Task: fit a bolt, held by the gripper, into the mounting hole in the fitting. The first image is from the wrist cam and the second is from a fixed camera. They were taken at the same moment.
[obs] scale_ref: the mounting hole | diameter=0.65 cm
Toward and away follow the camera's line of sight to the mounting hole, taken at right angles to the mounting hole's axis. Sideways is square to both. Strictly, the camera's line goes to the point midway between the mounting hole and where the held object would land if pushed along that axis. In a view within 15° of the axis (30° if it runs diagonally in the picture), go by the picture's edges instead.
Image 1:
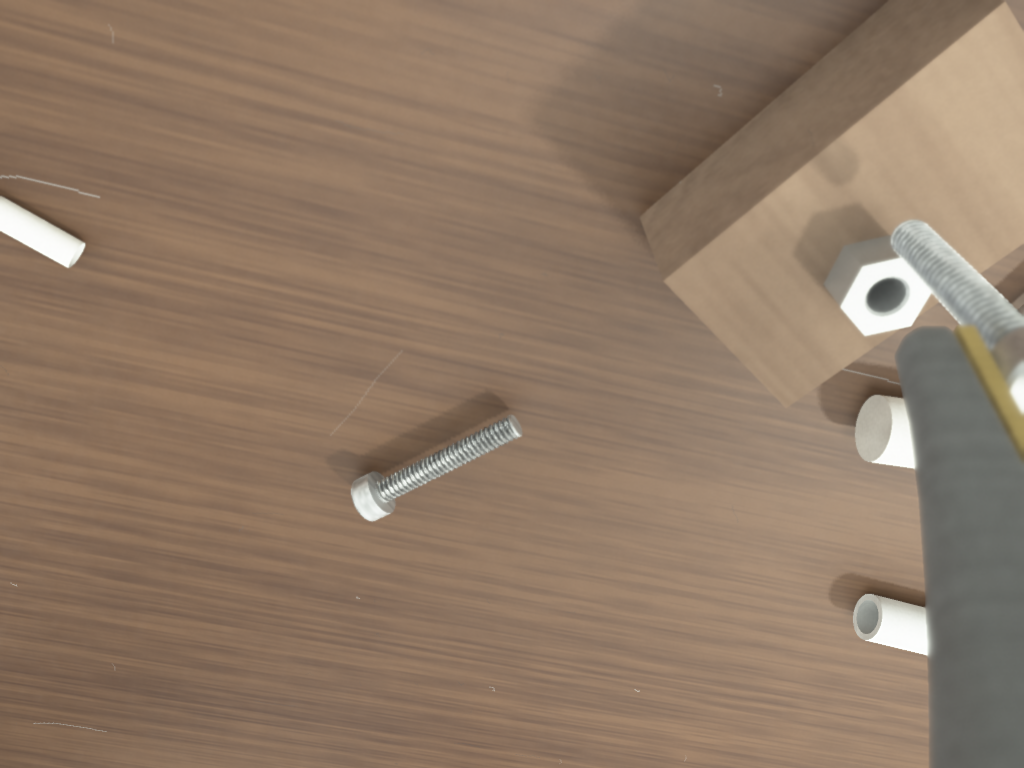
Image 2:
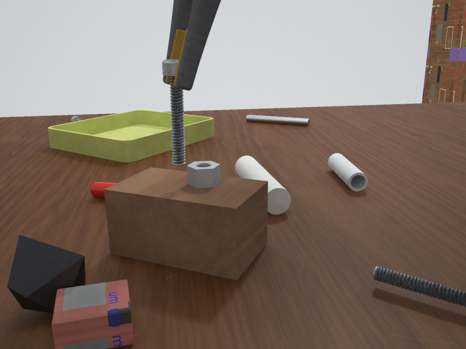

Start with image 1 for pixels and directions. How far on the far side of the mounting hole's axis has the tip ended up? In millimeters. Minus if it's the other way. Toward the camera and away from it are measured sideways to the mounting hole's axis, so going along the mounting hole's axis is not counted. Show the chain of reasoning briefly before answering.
Image 1: tip at (909, 236), mounting hole at (887, 296)
Image 2: tip at (179, 163), mounting hole at (203, 164)
Let g be the gap along the axis, d the offset away from image 1's camera, and s the offset to the right in image 1
s ≈ 8.7 mm
In image 1 it looks -5.5 mm out along the axis: 0.58 g + 0.82 d - 0.04 s = -5.5
In image 2 it looks 1.0 mm out along the axis: 0.96 g + 0.25 d + 0.1 s = 1.0
Solving: g = 2.2 mm, d = -7.8 mm
=> -7.8
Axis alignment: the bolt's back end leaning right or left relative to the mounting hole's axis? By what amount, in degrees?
Left, 2°
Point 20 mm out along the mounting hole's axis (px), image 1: (940, 356)
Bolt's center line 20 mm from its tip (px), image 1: (962, 291)
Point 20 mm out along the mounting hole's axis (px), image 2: (202, 122)
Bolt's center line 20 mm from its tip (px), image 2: (177, 119)
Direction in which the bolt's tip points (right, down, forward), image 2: [-0.01, 0.94, 0.33]
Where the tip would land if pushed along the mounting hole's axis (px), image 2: (179, 168)
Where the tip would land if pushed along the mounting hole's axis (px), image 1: (903, 231)
